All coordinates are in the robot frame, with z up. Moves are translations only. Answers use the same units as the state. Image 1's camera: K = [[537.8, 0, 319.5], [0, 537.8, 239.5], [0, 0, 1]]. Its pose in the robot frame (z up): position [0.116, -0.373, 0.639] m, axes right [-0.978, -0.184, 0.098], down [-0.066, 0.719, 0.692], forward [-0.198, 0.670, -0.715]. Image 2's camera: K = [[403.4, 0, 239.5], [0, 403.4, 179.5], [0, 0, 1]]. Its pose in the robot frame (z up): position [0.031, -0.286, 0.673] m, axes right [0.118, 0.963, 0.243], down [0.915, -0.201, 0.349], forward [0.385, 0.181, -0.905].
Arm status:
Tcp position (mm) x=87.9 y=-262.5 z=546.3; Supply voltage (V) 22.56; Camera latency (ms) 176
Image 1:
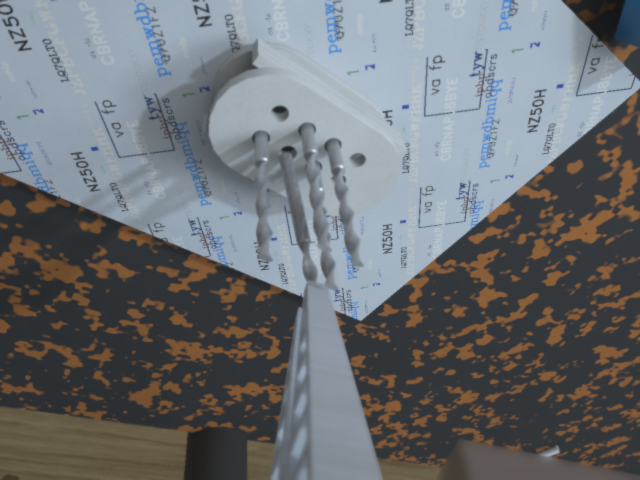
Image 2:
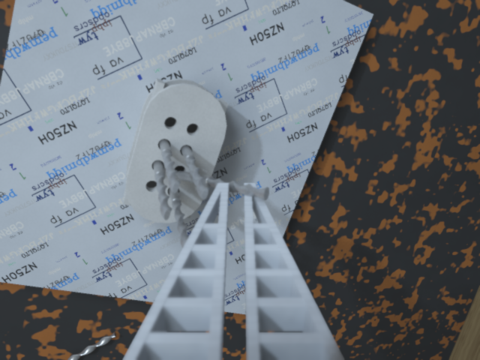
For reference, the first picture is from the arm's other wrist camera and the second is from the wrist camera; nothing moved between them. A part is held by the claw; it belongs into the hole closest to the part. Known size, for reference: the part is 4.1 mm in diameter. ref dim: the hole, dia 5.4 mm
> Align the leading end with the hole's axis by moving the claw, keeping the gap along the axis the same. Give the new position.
x=86.8 y=-262.1 z=546.3
